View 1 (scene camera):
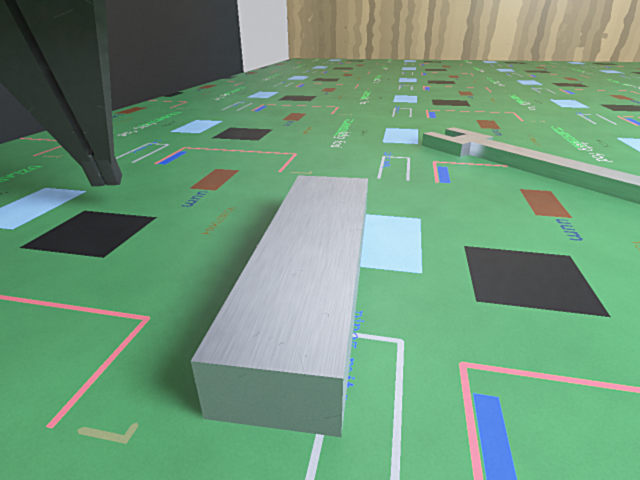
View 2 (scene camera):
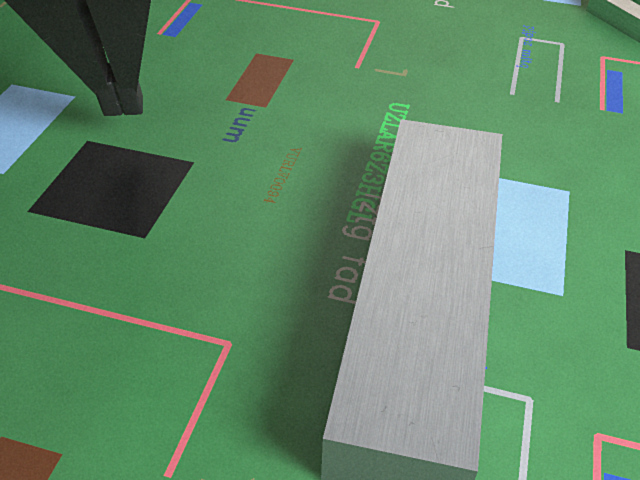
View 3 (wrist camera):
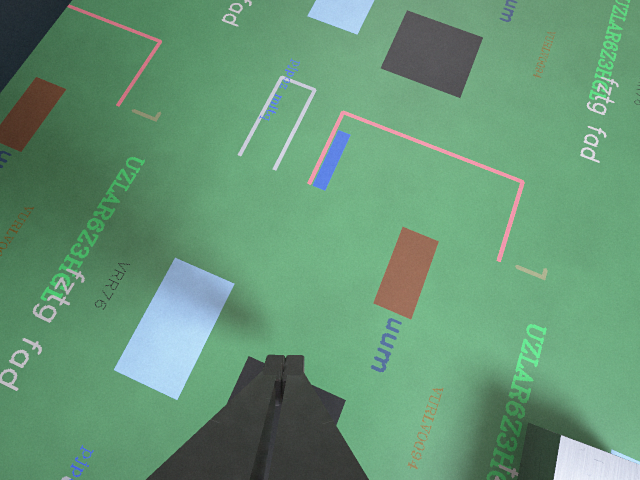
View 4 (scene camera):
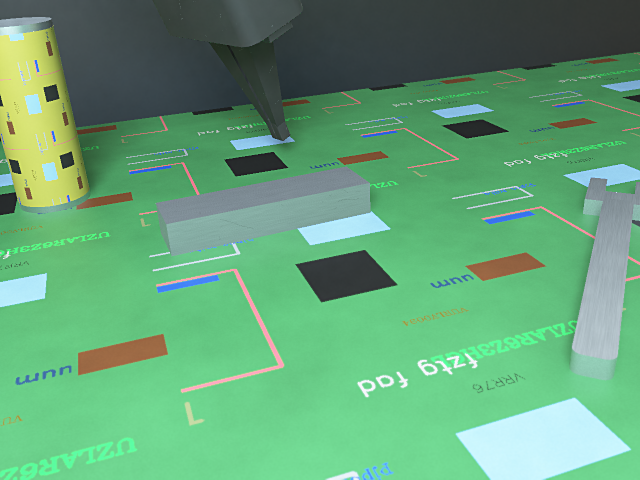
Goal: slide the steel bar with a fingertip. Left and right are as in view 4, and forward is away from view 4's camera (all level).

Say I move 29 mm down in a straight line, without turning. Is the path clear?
No
